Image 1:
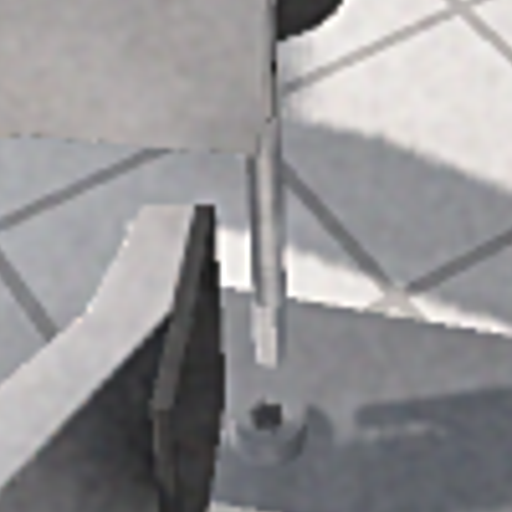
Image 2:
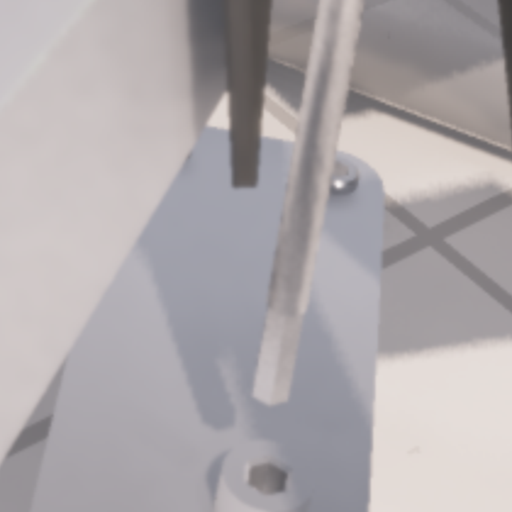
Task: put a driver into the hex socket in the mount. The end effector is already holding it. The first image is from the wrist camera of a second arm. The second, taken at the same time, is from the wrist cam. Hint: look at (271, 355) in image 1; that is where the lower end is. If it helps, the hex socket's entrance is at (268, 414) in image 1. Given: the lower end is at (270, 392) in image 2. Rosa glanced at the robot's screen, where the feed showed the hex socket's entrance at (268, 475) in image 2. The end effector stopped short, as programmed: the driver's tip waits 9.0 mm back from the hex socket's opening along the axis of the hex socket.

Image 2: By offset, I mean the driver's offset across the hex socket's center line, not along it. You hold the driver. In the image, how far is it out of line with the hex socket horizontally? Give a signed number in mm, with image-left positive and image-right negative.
+1 mm

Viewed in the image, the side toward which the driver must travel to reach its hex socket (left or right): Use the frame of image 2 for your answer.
Right

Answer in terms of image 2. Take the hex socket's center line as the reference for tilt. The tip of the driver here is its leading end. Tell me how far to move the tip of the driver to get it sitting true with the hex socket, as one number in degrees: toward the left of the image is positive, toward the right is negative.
2°

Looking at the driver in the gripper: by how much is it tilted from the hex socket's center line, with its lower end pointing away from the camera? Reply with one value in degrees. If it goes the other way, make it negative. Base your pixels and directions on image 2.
1

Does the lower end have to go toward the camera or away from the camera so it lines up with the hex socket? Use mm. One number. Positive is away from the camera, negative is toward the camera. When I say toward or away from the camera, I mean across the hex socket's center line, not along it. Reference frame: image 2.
0

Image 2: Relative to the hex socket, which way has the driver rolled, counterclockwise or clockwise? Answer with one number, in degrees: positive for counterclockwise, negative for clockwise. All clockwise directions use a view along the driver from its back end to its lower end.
2

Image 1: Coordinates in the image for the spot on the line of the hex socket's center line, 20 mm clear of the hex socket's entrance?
(264, 301)

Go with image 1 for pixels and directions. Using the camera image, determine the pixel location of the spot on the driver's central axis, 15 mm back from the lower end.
(268, 263)

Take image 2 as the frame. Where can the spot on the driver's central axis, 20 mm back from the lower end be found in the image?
(304, 207)

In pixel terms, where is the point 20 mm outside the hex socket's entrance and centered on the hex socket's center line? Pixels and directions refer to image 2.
(309, 297)

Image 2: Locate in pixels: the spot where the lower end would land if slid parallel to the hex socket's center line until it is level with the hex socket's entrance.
(252, 471)

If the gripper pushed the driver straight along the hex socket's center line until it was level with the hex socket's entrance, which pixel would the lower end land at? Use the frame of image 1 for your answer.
(272, 404)

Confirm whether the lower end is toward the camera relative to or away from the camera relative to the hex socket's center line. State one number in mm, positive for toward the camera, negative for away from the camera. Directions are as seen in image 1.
-1

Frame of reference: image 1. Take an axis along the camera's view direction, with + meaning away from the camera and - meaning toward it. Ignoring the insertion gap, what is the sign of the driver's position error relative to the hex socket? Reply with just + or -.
+

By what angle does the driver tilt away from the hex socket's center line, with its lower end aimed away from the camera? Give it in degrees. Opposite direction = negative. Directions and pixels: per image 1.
-2

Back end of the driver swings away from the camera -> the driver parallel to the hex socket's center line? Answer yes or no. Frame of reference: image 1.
no
